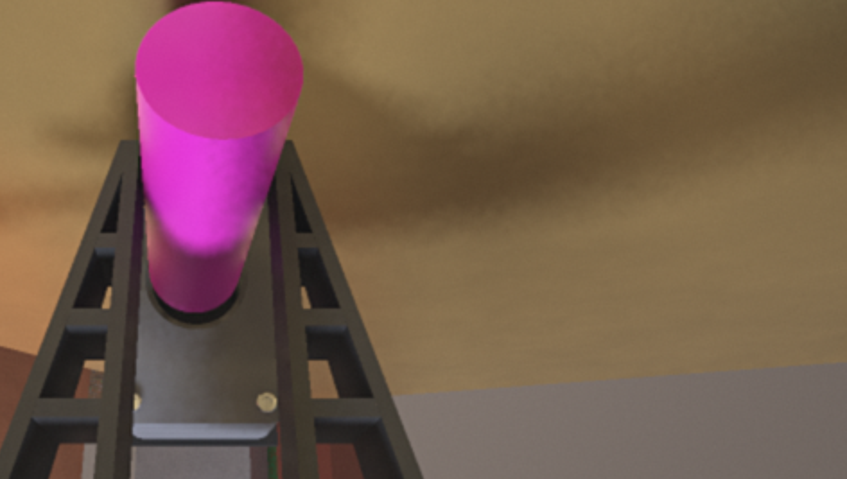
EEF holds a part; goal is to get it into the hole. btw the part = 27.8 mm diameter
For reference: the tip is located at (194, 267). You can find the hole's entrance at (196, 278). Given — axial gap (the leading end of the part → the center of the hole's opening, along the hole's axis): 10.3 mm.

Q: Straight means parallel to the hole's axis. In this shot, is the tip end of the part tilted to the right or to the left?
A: It's tilted to the left.

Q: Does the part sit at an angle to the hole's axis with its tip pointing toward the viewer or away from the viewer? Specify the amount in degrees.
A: 0°
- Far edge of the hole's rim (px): (194, 236)
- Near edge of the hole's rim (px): (198, 322)
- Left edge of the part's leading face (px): (149, 269)
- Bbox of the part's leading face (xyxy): [149, 225, 239, 312]
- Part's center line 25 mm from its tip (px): (198, 238)
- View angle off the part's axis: 19°
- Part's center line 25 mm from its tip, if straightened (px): (193, 237)
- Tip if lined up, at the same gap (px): (196, 267)
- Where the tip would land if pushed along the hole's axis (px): (195, 278)
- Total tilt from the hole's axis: 3°
